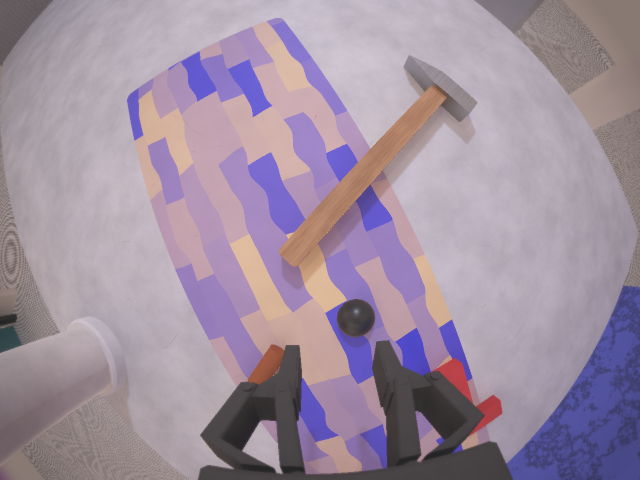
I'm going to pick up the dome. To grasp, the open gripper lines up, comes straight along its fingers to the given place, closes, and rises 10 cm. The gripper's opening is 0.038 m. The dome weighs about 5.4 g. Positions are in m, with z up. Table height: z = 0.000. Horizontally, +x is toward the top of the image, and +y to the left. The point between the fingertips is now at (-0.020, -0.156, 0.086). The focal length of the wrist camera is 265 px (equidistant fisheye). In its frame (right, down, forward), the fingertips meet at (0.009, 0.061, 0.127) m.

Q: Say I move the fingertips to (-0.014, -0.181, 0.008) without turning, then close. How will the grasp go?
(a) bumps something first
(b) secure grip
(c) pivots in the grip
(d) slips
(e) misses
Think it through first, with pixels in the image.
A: Open fingertips: (336, 314) and (382, 311)
Their height above the table: 0.008 m
Way in: clear.
The fingers overlap it by 0.011 m from their tips.
Width at the pads: 0.030 m
Once gripped, the pads press on it about 20° from head-on.
Weight: about 5.4 g
Center of mass: (357, 319)
The pads can hold that.
Answer: b

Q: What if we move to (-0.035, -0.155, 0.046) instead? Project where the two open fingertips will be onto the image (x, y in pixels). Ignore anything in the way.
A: (301, 355) and (358, 353)

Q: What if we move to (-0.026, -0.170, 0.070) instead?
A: (326, 357) and (390, 353)
